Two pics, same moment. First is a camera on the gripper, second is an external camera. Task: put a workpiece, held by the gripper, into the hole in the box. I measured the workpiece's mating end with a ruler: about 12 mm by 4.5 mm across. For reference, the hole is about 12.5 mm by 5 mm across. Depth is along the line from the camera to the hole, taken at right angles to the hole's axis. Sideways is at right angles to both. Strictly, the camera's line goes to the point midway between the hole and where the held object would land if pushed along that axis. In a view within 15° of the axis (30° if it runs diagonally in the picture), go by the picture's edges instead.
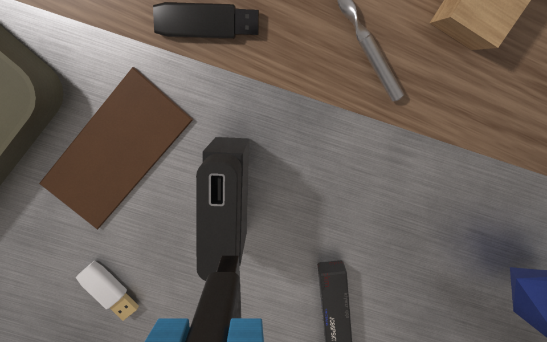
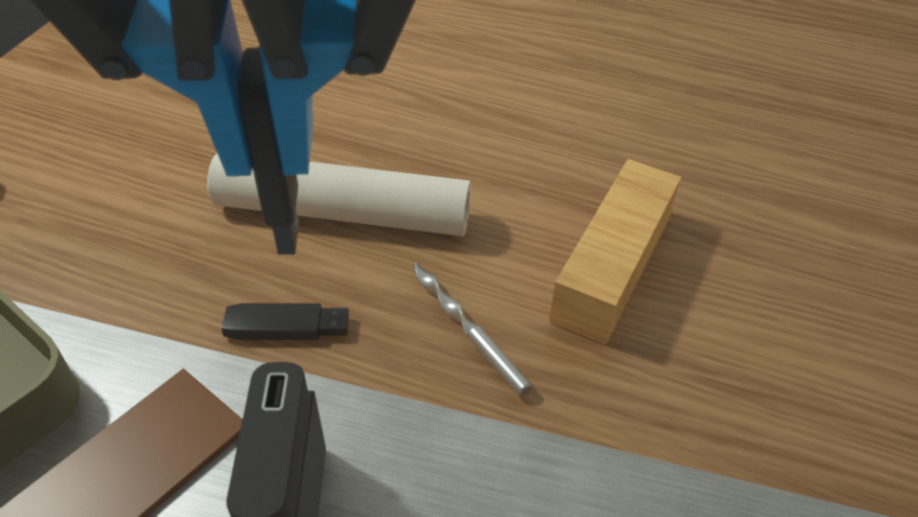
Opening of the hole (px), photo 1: [216, 189]
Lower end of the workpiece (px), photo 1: [231, 277]
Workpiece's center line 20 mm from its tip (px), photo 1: [219, 325]
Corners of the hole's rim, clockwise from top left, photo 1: [210, 175], [223, 175], [222, 204], [210, 203]
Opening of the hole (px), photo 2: [275, 391]
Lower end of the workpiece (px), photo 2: [288, 238]
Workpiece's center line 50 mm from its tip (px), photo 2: [256, 75]
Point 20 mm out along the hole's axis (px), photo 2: [265, 354]
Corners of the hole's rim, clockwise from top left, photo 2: [270, 375], [285, 375], [280, 408], [264, 407]
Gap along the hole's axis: 71.6 mm
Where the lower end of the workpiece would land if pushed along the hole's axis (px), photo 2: [318, 392]
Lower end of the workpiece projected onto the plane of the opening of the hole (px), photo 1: [250, 192]

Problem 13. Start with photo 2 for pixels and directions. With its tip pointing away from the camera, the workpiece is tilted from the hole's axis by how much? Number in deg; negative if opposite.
0

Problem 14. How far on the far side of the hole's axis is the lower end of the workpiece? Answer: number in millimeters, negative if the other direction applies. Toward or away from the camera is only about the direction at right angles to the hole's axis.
-4.8

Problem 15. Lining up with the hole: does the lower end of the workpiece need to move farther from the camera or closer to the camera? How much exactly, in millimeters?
Farther, 4.8 mm

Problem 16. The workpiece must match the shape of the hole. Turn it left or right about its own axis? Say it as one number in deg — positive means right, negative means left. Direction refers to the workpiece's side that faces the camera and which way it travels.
-3

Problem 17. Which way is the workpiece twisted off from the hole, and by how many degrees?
Counterclockwise, 3°
